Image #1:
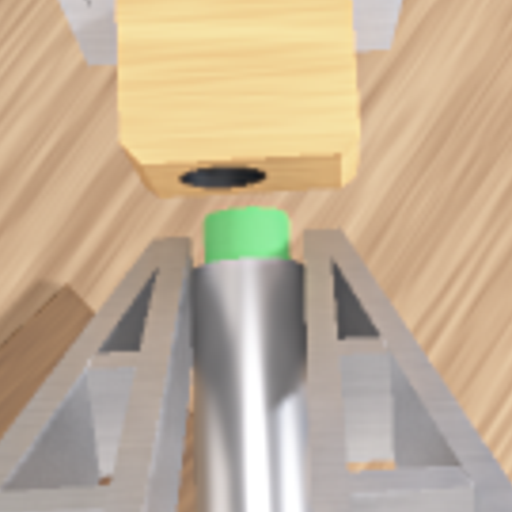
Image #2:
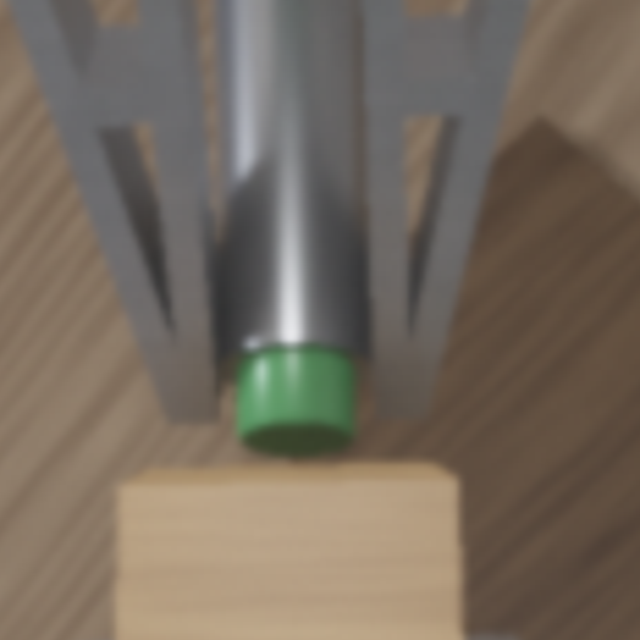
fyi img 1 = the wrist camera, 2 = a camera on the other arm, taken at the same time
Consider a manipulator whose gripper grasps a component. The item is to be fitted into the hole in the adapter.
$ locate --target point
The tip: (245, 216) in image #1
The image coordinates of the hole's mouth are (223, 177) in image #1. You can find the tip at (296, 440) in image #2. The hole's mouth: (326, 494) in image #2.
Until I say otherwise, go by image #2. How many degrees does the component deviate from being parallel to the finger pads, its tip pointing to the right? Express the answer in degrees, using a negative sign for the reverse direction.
0.0

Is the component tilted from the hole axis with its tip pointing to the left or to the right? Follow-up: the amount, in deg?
0.0 deg
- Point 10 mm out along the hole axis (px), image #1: (226, 261)
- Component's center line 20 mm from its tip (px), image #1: (253, 388)
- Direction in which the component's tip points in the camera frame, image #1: [-0.06, -0.97, 0.22]
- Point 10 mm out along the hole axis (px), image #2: (324, 383)
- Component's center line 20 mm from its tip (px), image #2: (294, 224)
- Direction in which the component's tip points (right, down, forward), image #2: [0.02, 0.97, -0.24]
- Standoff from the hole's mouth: 4.9 mm
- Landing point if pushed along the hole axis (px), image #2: (297, 495)
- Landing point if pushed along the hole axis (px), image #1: (244, 176)

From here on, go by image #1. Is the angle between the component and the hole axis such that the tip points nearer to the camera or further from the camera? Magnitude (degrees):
0.0 deg

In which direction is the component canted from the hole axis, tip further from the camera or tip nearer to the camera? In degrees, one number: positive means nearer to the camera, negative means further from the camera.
0.0
